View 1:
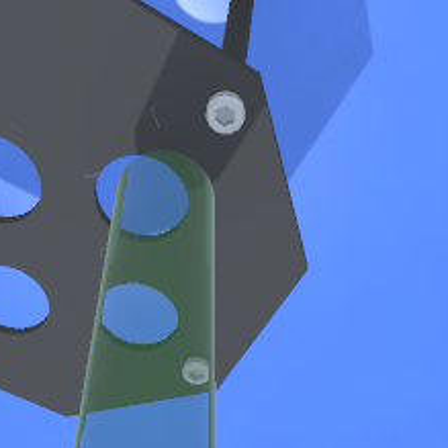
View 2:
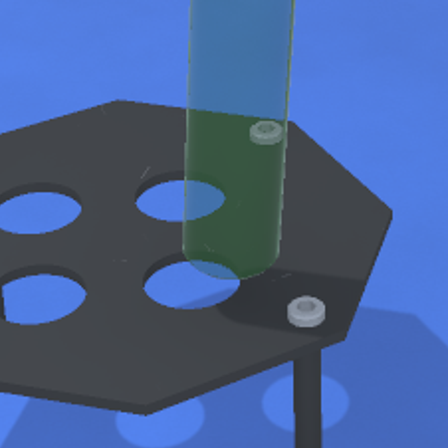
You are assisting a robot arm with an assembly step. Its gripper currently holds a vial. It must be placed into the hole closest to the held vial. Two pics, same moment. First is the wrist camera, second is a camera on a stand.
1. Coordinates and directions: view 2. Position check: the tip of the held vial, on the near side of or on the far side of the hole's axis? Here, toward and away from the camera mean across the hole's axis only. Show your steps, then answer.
View 2: leading end at [230, 251], hole at [191, 279]
View 1: leading end at [165, 195], hole at [141, 200]
Let g be the gap along the axis, d the offset away from view 2's camera, and s the offset to the right in view 2
s ≈ 7.1 mm
In view 2 it looks 4.3 mm out along the axis: 0.81 g + 0.59 d - 0.01 s = 4.3
In view 1 it looks 3.9 mm across the axis (right is positive): -0.99 d - 0.13 s = 3.9
Solving: g = 8.9 mm, d = -4.9 mm
So: near side
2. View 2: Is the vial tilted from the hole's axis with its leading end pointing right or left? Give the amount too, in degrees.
left, 4 deg
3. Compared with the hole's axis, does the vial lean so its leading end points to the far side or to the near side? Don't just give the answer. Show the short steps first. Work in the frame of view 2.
If it were straight, the vial would be seen about 55° from end-on
It's seen about 51° from end-on
Its back end leans 55 - 51 = 4° to the near side, so its leading end points to the far side
So: far side
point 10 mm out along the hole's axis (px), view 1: [133, 229]
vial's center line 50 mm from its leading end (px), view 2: [242, 8]
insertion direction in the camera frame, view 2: [0.00, 0.88, 0.47]
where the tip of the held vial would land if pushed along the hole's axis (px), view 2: [232, 292]
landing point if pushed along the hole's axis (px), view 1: [171, 170]
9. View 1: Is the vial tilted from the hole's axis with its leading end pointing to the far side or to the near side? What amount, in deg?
far side, 4 deg
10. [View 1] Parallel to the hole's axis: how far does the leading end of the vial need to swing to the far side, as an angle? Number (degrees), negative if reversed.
-4
